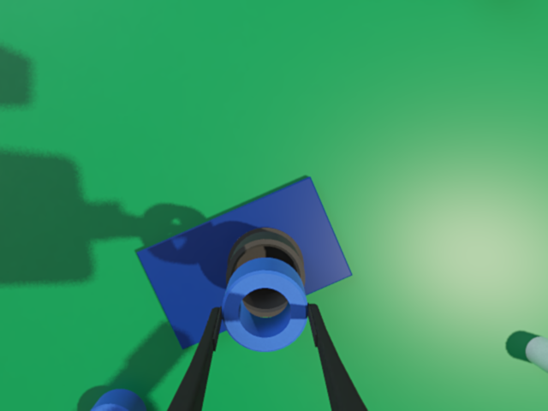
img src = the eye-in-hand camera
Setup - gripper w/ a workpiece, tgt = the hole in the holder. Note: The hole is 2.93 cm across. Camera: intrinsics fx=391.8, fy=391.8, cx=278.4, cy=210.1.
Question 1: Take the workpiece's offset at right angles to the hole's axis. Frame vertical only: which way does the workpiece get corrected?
Toward the bottom
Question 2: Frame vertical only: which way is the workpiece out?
Toward the top
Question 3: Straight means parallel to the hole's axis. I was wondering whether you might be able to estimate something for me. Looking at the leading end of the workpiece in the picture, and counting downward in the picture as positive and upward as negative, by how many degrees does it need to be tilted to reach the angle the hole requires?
+5°
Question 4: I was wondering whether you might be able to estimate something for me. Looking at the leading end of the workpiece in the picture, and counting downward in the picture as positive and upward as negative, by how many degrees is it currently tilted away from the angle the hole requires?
-5°
